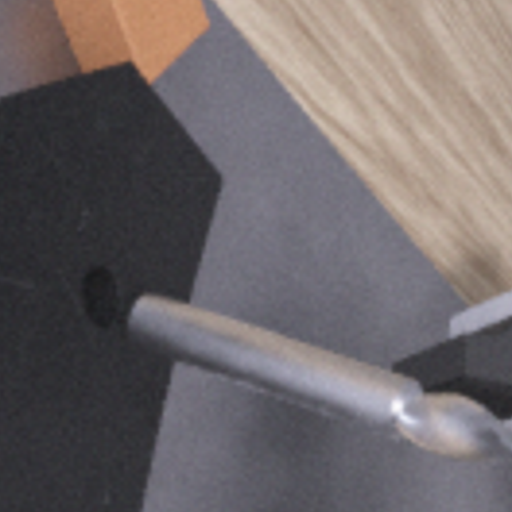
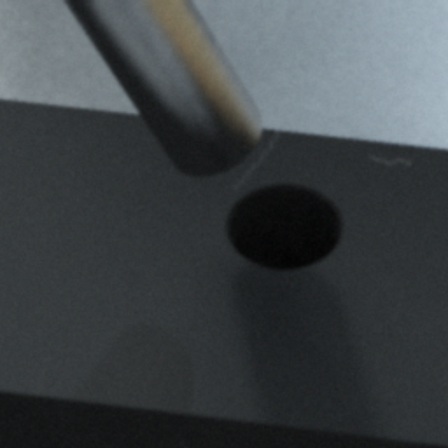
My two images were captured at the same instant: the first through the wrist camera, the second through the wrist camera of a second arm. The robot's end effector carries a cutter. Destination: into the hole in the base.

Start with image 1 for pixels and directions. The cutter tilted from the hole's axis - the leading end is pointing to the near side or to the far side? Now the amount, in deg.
Far side, 6 deg
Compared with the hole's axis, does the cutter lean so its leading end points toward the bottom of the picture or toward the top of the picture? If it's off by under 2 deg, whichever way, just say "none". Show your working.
Leading end at (142, 318)
30 mm back along its center line: (344, 389)
If it were straight, that would be at (361, 287)
The difference has a component of 98.0 px toward the bottom of the picture
At about 9.13 px/mm, that's 98.0 / 9.13 = 10.7 mm
Its rear end leans asin(10.7 / 30) = 21° that way, so its leading end points toward the top of the picture
=> Up
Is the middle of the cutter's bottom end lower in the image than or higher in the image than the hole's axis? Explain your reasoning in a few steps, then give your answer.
Leading end at (142, 318), hole at (102, 295)
Gap along the axis ≈ 7.4 mm
Pushed straight in, it lands at (95, 326)
Its miss has a component of 28.9 px toward the bottom of the picture
Scale that way ≈ 8.13 px/mm
Offset = 28.9 / 8.13 = 3.6 mm
=> Lower
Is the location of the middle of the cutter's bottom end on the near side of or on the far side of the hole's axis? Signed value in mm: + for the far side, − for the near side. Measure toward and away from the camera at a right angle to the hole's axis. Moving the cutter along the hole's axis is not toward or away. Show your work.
Image 1: leading end at (142, 318), hole at (102, 295)
Image 2: leading end at (219, 142), hole at (285, 226)
Let g be the gap along the axis, d the offset away from image 1's camera, and s the offset downward in image 1
s ≈ 3.6 mm
In image 1 it looks 4.5 mm out along the axis: 0.79 g + 0.61 d - 0.01 s = 4.5
In image 2 it looks 5.5 mm out along the axis: 0.7 g - 0.64 d - 0.32 s = 5.5
Solving: g = 7.5 mm, d = -2.2 mm
=> -2.2
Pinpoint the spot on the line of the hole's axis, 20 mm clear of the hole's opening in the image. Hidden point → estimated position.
(235, 273)
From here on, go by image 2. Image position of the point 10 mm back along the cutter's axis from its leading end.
(154, 41)
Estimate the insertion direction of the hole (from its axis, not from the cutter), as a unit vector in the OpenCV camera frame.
[-0.01, 0.55, 0.83]
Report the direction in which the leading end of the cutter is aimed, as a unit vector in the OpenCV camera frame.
[0.36, 0.45, 0.82]
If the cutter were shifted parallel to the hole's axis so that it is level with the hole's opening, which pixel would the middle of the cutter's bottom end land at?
(223, 222)
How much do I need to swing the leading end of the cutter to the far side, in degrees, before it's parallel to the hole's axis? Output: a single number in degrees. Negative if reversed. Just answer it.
-4
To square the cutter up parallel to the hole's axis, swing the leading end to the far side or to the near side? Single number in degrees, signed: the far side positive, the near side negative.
-4
